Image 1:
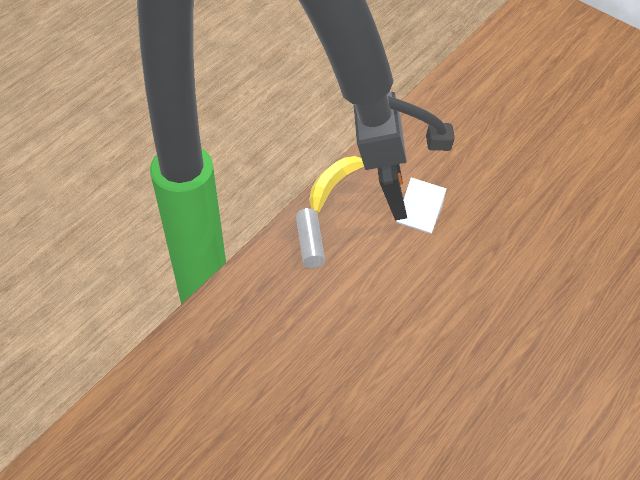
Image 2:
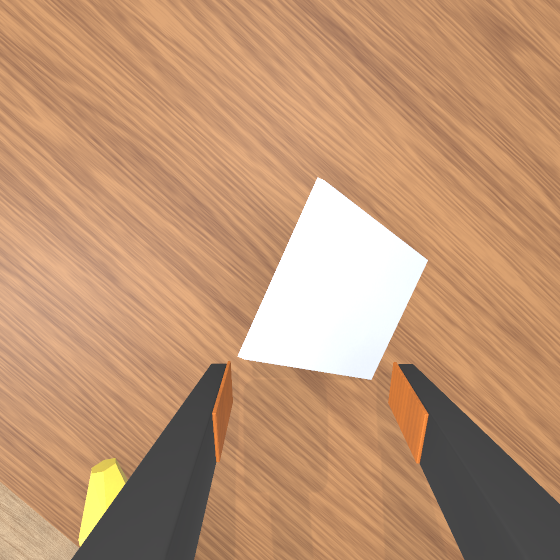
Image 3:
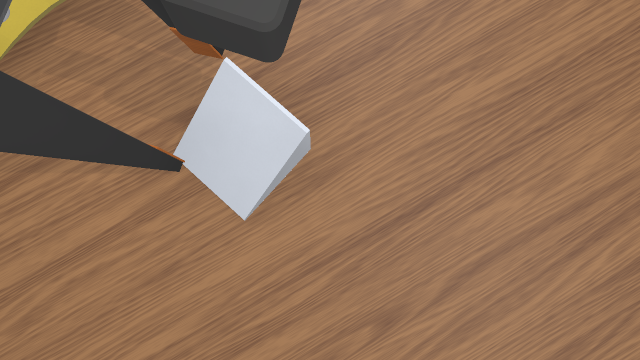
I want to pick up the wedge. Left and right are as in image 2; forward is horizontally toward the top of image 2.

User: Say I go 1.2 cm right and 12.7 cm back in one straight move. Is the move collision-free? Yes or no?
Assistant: No
